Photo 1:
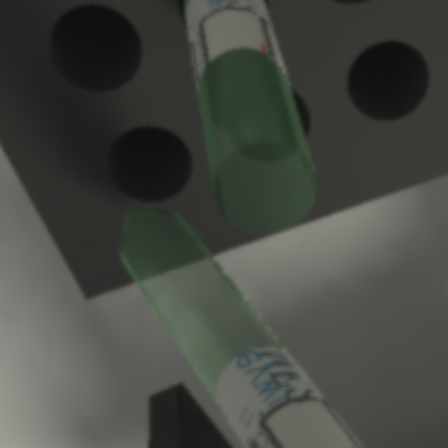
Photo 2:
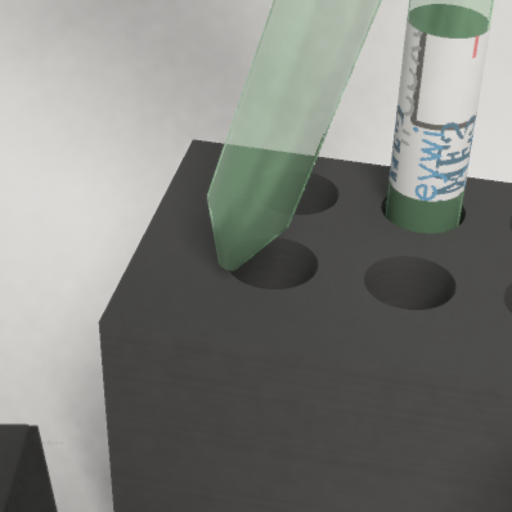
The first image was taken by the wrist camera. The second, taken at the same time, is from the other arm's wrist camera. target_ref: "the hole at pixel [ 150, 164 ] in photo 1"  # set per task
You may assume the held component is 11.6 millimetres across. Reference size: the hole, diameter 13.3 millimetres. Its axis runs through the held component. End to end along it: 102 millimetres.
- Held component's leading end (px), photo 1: (135, 215)
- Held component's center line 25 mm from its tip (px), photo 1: (188, 289)
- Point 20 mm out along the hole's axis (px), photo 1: (155, 229)
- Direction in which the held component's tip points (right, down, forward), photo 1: [-0.47, -0.56, 0.68]
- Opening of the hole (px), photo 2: (272, 262)
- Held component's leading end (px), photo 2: (228, 263)
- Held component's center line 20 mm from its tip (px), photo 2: (270, 150)
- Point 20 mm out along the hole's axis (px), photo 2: (277, 138)
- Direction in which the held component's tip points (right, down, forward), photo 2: [-0.33, 0.65, 0.68]
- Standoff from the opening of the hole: 3 mm
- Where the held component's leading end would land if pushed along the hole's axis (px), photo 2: (228, 280)
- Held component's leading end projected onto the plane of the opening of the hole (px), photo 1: (134, 206)
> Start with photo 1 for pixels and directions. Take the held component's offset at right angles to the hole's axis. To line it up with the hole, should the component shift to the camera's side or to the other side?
the camera's side
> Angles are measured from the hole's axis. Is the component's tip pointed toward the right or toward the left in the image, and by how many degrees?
Toward the left, 17°
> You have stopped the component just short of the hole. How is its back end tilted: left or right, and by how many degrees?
Right, 17°
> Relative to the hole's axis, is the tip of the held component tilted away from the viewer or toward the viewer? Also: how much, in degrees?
2° away
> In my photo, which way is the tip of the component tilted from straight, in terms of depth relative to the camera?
Away from the camera
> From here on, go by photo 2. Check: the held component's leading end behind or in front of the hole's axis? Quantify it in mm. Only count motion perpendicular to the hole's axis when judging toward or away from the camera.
5 mm in front
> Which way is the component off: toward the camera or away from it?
Toward the camera, 5 mm.
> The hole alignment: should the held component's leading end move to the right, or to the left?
Right
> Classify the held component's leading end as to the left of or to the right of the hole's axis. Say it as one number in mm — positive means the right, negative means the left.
-6
